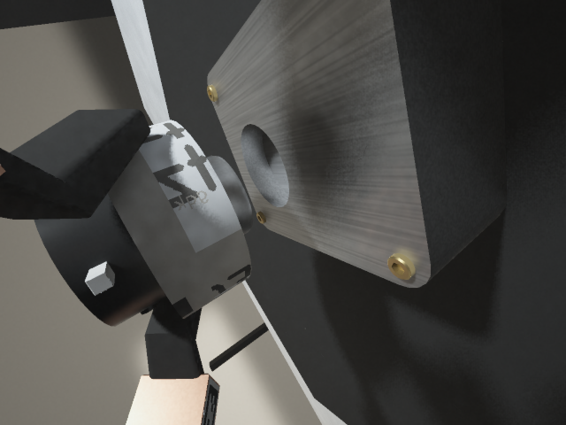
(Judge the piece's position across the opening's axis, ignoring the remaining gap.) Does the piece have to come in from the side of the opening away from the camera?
Yes

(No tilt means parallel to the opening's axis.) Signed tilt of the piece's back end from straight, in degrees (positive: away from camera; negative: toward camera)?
-2°

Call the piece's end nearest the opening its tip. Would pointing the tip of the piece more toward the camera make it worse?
No

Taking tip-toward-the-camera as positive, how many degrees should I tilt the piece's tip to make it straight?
2 degrees

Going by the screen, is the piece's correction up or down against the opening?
The correction is up on the screen.

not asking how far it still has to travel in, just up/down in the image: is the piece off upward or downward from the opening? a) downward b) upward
a

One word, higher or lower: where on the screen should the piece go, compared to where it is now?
higher
